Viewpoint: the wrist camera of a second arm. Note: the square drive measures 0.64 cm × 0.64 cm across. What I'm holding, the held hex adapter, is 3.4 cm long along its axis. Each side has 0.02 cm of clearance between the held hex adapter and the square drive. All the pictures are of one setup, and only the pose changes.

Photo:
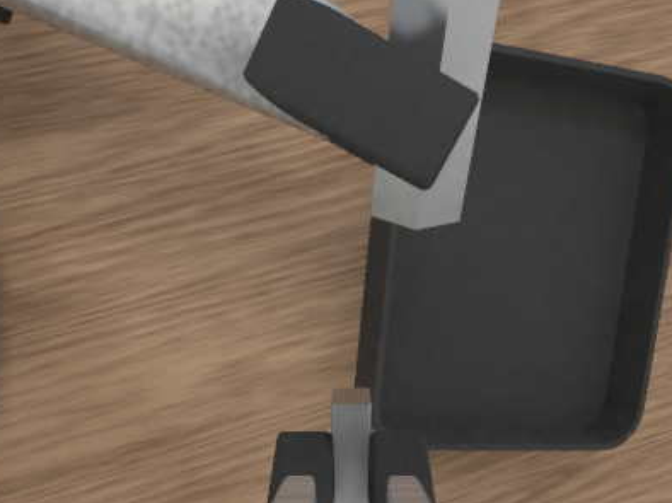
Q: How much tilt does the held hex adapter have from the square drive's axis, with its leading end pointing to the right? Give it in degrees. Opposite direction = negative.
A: -5

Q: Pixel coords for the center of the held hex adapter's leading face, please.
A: [413, 209]

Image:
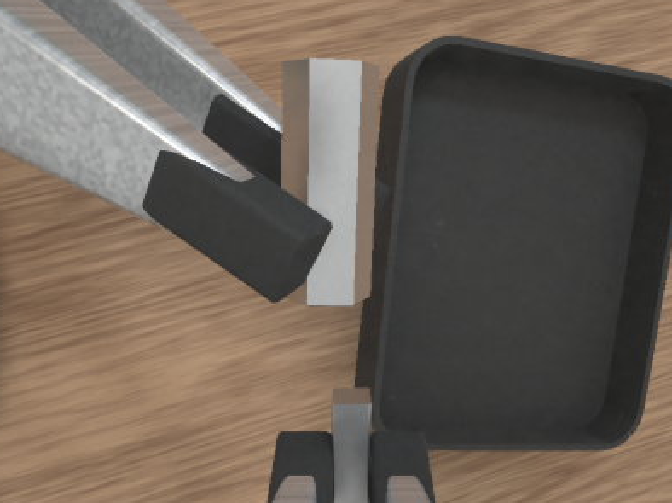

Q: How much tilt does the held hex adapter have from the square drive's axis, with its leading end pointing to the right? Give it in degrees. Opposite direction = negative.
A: -2

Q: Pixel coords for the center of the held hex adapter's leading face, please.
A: [326, 297]

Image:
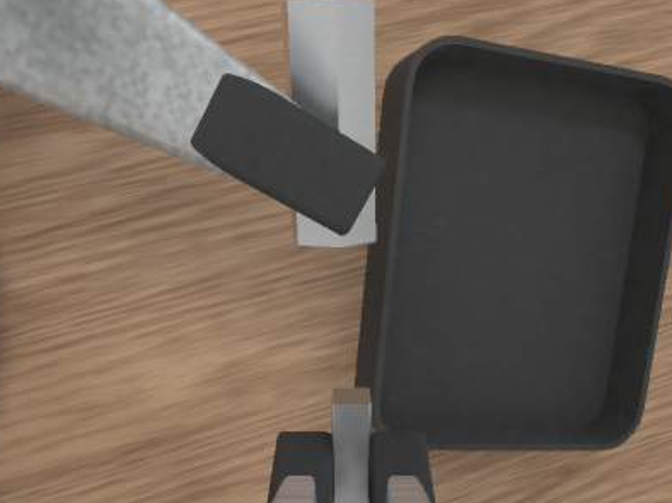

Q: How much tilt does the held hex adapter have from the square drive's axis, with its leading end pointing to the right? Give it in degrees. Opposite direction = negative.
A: 1

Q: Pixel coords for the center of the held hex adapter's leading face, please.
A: [333, 241]

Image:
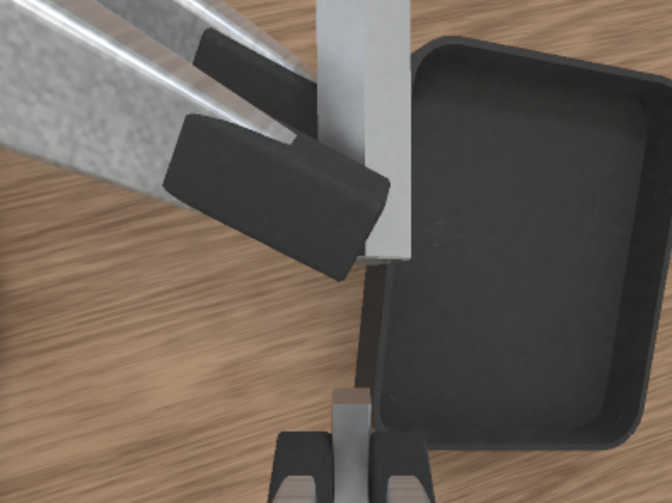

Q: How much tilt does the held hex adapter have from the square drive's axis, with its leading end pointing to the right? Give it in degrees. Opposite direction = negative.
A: 1

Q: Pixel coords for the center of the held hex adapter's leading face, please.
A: [365, 262]

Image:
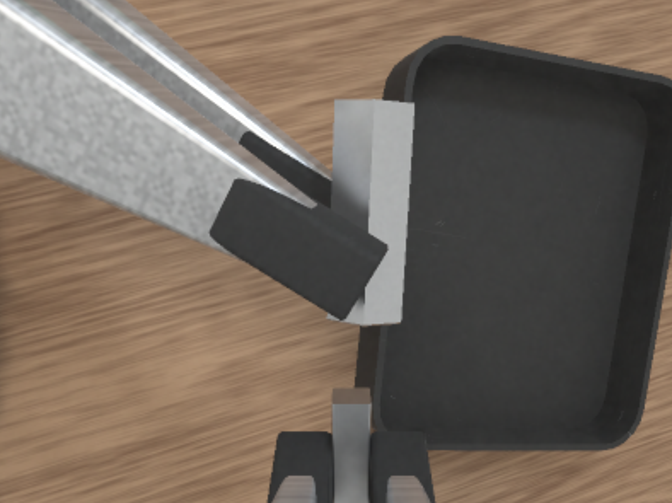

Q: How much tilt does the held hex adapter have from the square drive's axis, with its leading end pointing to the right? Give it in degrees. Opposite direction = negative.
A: -2

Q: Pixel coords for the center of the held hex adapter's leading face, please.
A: [364, 318]

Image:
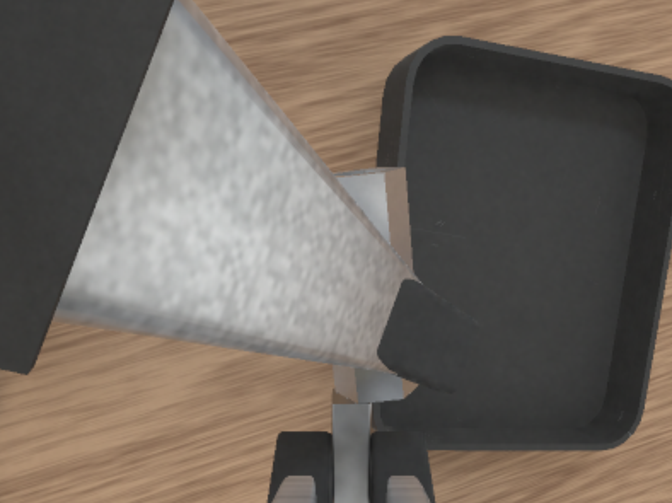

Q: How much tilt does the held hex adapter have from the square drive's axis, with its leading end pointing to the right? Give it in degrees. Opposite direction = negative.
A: 6

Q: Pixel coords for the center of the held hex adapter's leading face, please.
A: [378, 388]

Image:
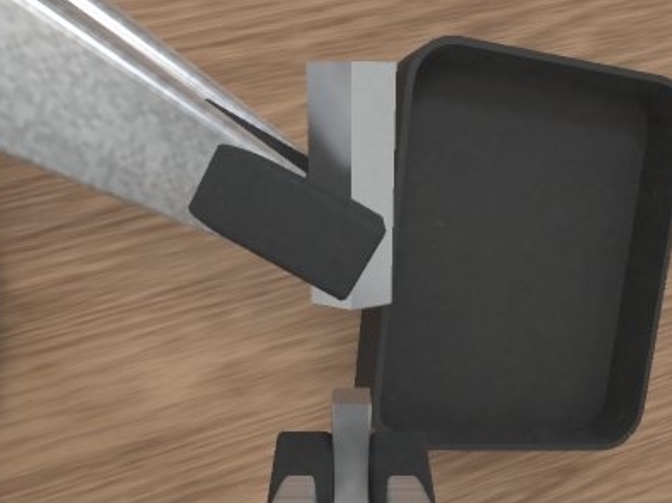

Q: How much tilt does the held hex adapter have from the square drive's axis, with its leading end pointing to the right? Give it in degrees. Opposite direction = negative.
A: 0

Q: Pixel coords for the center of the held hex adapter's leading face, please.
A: [351, 298]

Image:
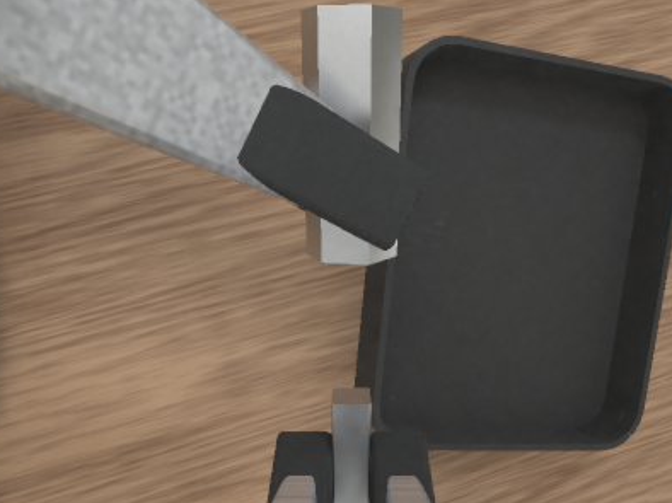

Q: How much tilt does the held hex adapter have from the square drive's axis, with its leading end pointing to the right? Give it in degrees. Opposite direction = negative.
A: 0

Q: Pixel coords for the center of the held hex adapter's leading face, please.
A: [351, 256]
